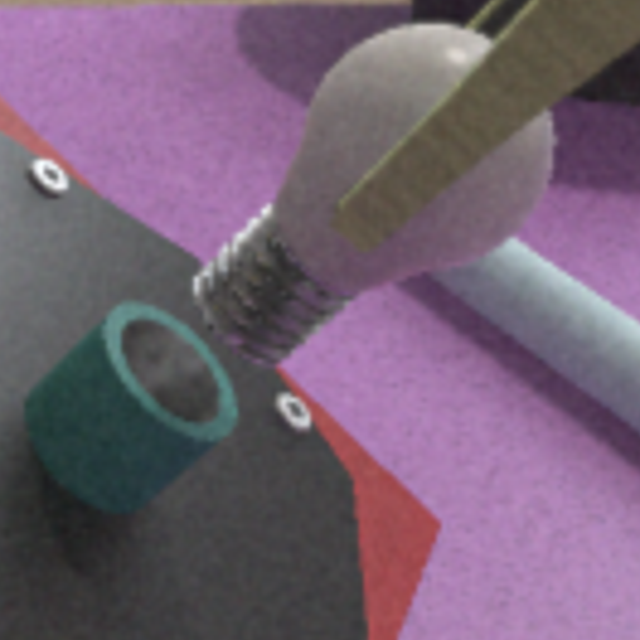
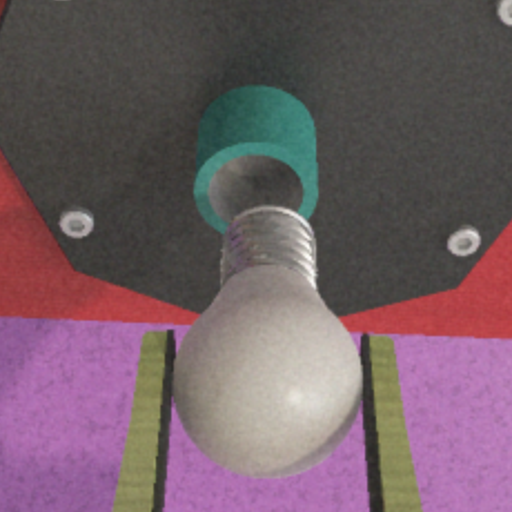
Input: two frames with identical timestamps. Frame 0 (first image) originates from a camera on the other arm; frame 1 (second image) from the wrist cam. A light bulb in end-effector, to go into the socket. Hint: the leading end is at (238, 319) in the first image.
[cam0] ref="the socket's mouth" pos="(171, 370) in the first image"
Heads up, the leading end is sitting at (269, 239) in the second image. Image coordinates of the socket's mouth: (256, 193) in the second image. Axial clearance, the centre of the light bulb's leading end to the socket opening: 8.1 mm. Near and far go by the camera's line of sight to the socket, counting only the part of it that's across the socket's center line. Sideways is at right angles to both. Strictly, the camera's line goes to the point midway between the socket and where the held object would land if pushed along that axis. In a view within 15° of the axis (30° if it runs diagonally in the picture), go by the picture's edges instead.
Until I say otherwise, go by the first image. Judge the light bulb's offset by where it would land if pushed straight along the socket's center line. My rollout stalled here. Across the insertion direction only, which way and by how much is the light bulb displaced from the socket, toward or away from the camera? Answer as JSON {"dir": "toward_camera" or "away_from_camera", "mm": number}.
{"dir": "away_from_camera", "mm": 1.9}
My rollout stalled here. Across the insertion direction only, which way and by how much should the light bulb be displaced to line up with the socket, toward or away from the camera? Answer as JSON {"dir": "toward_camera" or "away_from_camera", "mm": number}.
{"dir": "toward_camera", "mm": 1.9}
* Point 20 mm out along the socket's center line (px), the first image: (310, 242)
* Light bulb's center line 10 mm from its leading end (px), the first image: (308, 255)
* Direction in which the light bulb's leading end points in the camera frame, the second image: [0.01, -0.72, 0.70]
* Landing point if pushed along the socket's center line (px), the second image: (269, 199)
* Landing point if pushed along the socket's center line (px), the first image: (184, 368)
